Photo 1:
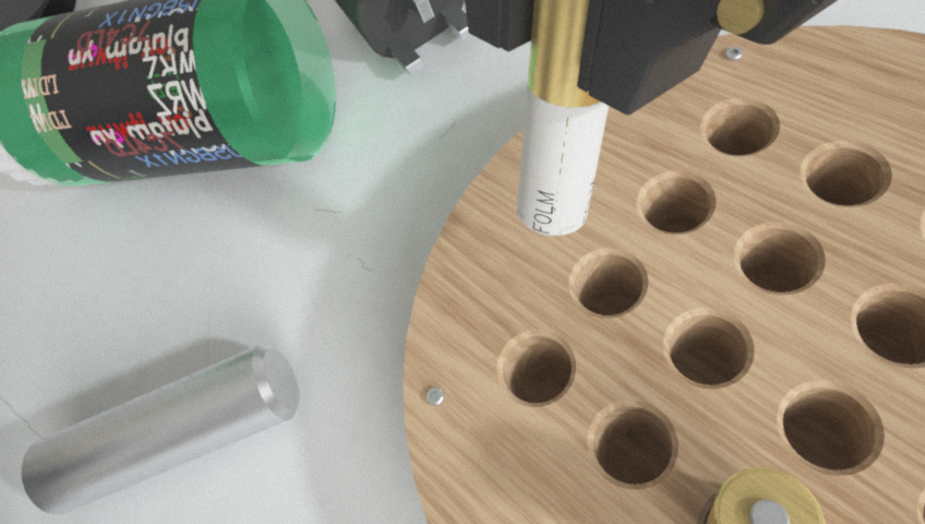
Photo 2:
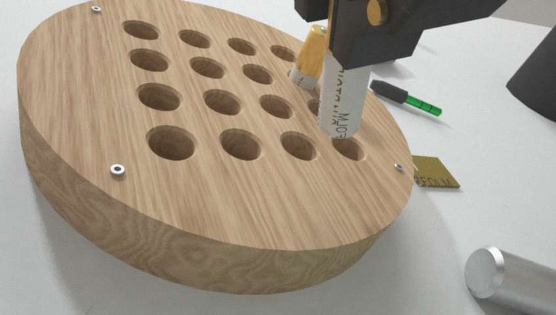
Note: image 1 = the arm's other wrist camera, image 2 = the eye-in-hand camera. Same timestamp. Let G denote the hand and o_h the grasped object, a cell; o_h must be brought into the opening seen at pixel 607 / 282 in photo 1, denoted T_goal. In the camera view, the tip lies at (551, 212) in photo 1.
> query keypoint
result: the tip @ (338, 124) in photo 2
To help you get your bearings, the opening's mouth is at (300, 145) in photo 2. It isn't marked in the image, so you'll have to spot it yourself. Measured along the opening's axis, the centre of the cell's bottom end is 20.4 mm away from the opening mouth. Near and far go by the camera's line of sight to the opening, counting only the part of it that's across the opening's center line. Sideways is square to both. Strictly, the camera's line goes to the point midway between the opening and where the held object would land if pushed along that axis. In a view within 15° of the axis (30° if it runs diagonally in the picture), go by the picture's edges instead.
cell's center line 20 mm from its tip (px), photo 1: (562, 130)
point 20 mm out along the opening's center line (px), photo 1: (598, 238)
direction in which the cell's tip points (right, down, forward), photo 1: [0.00, 0.68, 0.73]
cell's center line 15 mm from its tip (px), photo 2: (343, 89)
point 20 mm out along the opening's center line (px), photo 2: (321, 104)
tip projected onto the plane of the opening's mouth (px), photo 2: (313, 166)
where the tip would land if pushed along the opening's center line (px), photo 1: (565, 257)
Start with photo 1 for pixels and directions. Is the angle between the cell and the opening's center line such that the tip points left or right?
left
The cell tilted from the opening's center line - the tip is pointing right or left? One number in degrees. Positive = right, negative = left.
-17.6
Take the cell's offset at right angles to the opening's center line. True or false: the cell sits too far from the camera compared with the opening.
True
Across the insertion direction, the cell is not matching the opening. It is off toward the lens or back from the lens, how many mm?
Back from the lens, 9 mm.
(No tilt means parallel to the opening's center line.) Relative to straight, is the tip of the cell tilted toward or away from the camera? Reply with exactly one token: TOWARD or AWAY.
TOWARD
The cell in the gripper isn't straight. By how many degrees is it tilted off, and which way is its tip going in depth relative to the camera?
13.1°, tip toward the camera
